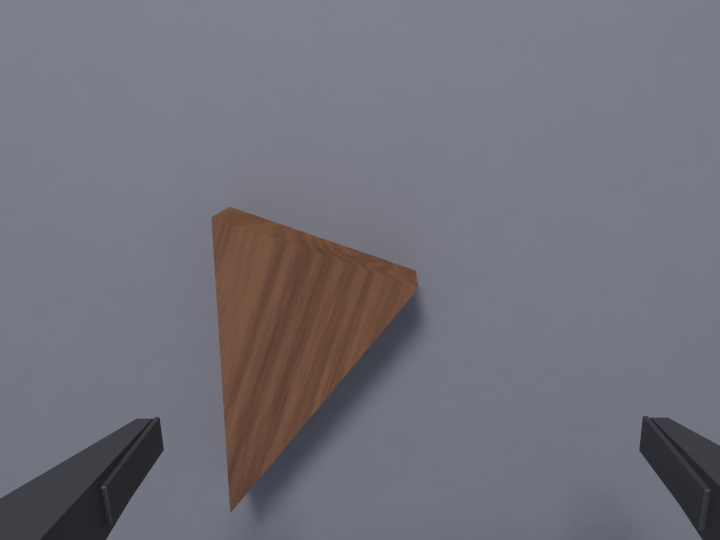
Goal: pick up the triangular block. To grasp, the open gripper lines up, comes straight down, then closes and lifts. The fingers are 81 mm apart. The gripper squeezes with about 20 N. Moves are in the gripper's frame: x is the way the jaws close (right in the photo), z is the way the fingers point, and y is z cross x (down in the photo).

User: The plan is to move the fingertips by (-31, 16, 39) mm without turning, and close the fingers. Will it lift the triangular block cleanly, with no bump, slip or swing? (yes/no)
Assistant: yes

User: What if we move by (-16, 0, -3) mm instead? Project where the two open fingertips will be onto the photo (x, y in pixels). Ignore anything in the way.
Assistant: (65, 443) and (550, 443)
